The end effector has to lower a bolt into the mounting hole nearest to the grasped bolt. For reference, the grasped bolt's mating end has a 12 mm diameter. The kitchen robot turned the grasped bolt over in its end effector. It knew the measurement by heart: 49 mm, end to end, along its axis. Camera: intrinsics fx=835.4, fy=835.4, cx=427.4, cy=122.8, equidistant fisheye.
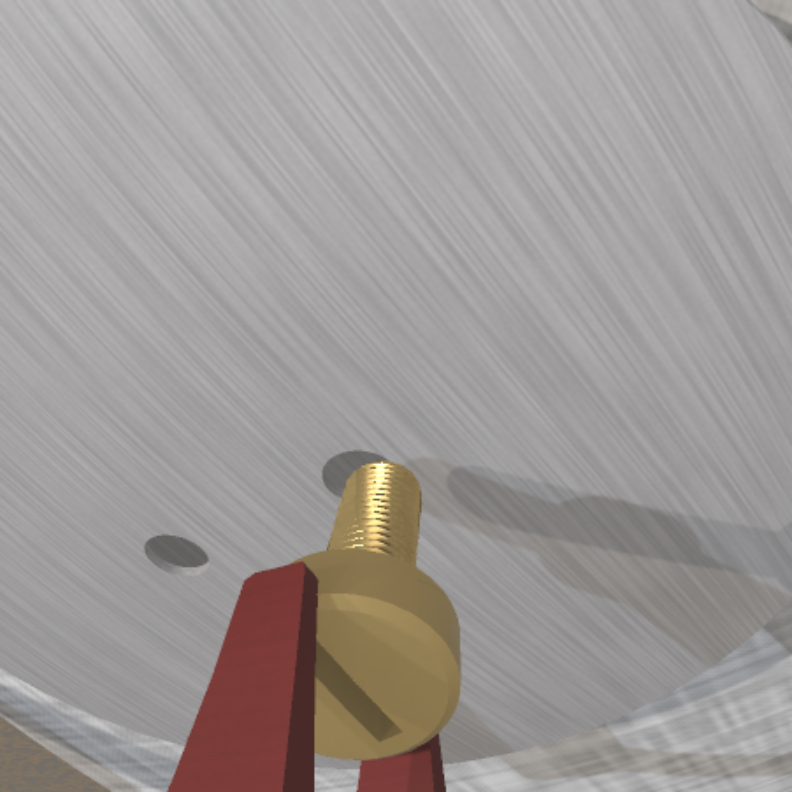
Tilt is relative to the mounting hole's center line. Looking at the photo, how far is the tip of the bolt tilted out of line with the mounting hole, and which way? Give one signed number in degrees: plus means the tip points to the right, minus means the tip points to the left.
4°
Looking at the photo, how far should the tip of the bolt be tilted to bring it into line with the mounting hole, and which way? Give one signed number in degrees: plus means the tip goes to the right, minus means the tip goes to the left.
-4°
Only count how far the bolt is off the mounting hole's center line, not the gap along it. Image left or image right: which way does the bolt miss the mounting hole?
Image right
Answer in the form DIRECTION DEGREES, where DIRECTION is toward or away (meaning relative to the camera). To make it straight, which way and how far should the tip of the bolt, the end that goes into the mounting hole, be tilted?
toward 22
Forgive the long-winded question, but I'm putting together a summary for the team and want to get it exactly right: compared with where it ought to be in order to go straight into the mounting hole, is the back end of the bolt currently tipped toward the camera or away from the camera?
Toward
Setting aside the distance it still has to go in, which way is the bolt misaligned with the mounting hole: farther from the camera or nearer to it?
Nearer
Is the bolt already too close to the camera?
Yes
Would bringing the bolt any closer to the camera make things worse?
Yes
